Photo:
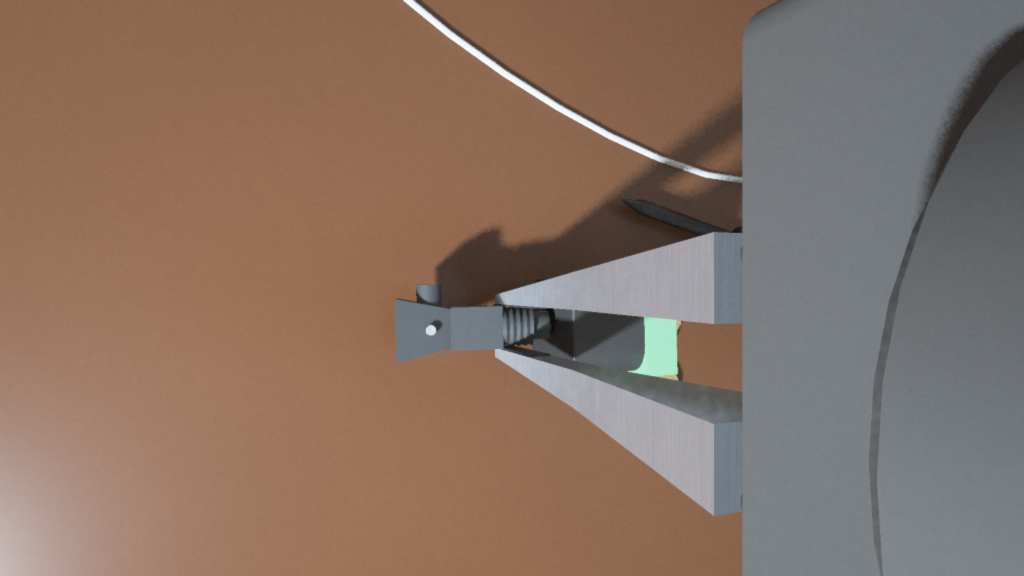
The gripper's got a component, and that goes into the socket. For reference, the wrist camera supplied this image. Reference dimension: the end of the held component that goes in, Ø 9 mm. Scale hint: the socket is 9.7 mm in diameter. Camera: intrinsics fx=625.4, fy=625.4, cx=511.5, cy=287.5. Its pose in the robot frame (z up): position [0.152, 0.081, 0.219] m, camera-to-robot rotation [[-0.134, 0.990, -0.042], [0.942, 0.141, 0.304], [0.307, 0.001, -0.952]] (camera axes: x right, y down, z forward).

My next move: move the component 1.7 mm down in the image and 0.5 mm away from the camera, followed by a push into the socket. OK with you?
No. That move goes the wrong way. Swing the component's tail end 12° toward the camera, pivoting on its leading end. Shift the component 1.7 mm up in the image and 0.5 mm away from the camera. Then slide it straight in.

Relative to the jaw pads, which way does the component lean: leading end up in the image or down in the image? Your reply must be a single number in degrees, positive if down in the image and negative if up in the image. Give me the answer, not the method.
-1

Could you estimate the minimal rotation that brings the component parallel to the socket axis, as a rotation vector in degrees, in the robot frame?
[-12, -2, 0]

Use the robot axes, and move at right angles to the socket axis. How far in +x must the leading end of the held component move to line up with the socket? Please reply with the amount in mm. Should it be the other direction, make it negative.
-1.7

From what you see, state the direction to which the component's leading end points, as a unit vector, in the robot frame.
[-0.16, 0.96, 0.21]

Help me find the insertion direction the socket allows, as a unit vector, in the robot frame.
[-0.17, 0.99, 0.00]

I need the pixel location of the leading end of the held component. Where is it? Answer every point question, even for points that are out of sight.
(548, 324)

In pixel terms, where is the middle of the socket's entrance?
(550, 319)

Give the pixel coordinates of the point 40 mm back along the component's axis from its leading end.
(423, 328)

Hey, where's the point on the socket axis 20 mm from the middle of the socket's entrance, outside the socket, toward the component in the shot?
(490, 322)

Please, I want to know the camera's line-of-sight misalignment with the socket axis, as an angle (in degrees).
69°

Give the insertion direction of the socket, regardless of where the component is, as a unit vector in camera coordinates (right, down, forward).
[0.95, -0.03, 0.31]

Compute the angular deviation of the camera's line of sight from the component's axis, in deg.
81°

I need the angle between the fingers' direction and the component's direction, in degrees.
106°

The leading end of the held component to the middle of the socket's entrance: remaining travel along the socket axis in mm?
1.0 mm

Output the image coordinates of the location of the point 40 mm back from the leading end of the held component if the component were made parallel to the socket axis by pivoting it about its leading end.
(424, 331)

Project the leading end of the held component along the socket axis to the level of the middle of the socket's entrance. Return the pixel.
(551, 324)
